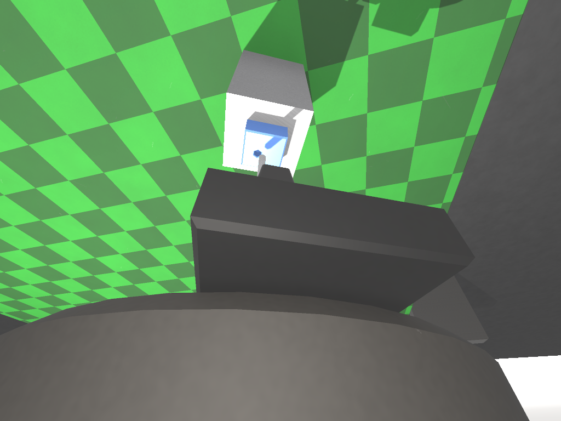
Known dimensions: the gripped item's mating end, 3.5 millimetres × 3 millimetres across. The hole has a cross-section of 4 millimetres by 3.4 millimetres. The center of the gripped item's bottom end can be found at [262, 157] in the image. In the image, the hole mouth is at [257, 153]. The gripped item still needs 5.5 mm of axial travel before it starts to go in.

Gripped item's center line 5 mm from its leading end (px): [261, 163]
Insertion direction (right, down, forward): [0.00, -0.72, 0.69]
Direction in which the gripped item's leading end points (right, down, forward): [0.00, -0.72, 0.69]
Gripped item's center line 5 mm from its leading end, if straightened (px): [261, 163]
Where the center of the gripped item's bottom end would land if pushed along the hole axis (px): [262, 150]
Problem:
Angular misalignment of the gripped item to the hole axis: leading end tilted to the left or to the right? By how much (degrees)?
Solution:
0 deg
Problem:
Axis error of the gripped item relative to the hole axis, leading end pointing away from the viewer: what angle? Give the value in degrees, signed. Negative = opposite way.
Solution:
0
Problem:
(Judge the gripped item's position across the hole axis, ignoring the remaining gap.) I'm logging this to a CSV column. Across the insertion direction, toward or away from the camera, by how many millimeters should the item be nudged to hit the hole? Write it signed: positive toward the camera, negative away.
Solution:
-2
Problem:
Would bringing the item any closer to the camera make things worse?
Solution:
Yes
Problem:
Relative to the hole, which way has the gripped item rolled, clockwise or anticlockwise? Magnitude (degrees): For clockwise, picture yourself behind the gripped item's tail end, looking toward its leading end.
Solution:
Unclear from this view: somewhere between 33 deg clockwise and 5 deg anticlockwise. I'd look again from closer, or from another side.
